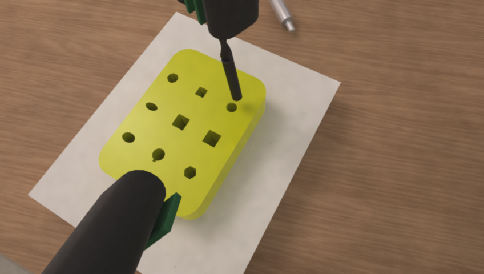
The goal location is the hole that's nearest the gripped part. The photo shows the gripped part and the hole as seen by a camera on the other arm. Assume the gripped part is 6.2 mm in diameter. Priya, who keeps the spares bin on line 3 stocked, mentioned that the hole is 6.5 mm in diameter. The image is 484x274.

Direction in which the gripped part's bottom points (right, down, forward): [0.15, 0.49, 0.86]
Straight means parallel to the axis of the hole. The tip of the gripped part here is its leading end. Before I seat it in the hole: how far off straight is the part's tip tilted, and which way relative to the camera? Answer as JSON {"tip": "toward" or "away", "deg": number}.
{"tip": "toward", "deg": 10}
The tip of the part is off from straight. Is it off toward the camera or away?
toward
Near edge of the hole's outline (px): (232, 111)
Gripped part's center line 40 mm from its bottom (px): (224, 47)
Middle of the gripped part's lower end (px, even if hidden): (237, 97)
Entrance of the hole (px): (231, 107)
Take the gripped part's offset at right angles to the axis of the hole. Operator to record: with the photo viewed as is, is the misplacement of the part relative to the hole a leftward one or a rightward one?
Rightward
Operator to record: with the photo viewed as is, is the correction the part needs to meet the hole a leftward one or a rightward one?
Leftward
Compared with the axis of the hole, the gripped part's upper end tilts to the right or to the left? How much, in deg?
Left, 5°
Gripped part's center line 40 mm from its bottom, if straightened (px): (232, 56)
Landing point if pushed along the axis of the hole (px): (238, 103)
